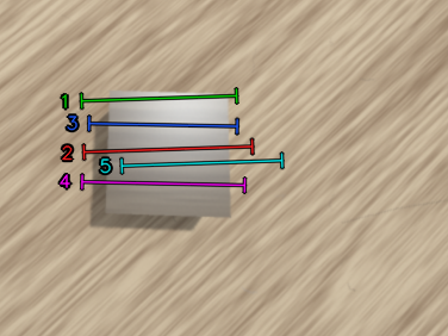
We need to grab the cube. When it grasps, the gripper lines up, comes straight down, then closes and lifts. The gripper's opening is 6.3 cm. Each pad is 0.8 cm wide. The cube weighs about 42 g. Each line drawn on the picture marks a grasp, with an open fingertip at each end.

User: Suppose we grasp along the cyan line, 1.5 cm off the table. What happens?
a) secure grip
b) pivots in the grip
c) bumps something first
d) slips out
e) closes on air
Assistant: c
